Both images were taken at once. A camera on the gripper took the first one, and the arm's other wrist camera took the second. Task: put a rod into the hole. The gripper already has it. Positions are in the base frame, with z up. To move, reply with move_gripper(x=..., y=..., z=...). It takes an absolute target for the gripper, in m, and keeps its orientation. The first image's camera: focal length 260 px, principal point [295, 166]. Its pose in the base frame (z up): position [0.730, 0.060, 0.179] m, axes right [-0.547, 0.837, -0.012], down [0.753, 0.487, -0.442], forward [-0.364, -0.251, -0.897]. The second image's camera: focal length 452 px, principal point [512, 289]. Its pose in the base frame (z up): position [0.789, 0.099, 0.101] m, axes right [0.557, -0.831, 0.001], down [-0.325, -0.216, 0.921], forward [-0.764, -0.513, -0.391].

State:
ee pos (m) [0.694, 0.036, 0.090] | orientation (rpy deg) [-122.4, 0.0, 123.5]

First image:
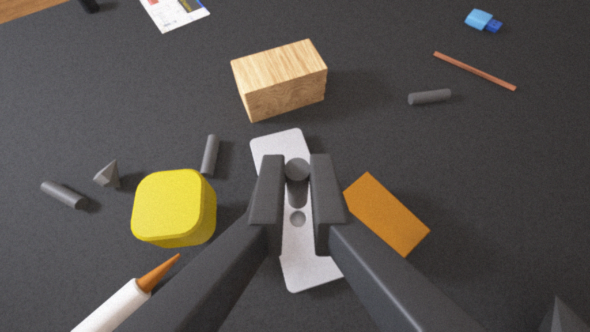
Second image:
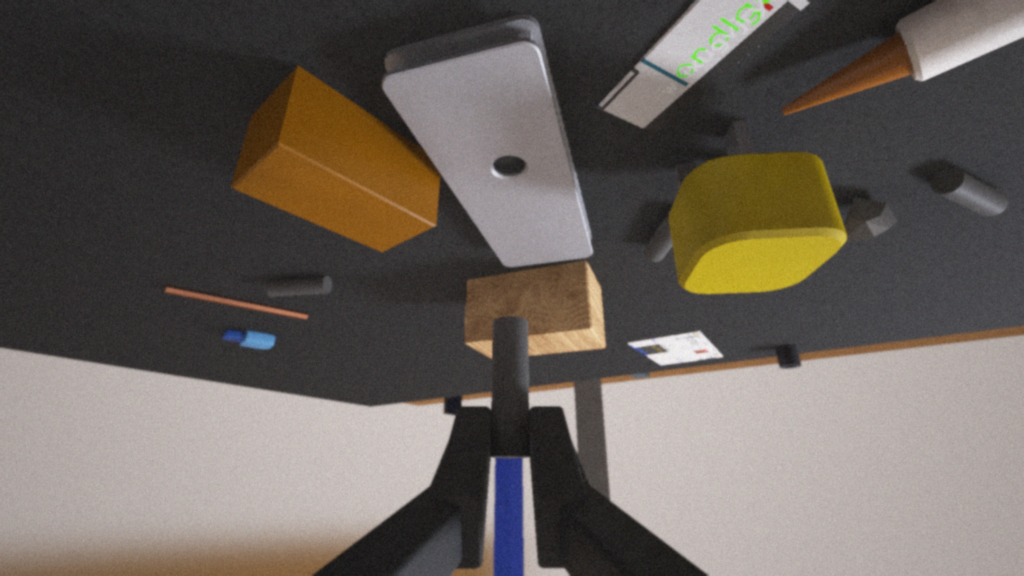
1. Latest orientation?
[-122.4, 0.0, 123.5]

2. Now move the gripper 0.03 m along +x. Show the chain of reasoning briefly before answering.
Now at [0.694, 0.036, 0.090]
Move by [0.030, 0.000, 0.000]
x: 0.694 + 0.030 = 0.724
y: 0.036 + 0.000 = 0.036
z: 0.090 + 0.000 = 0.090
So: move_gripper(x=0.724, y=0.036, z=0.090)

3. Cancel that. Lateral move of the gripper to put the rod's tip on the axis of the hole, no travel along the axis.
move_gripper(x=0.689, y=0.033, z=0.090)
